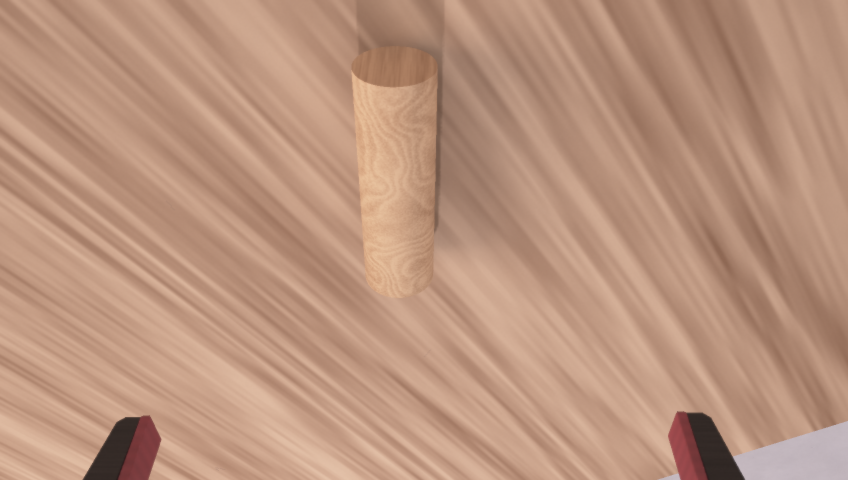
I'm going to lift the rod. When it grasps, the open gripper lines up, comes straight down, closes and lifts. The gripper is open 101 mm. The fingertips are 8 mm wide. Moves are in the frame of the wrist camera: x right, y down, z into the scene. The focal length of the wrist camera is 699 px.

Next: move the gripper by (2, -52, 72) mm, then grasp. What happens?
It's held firmly, and lifts cleanly.
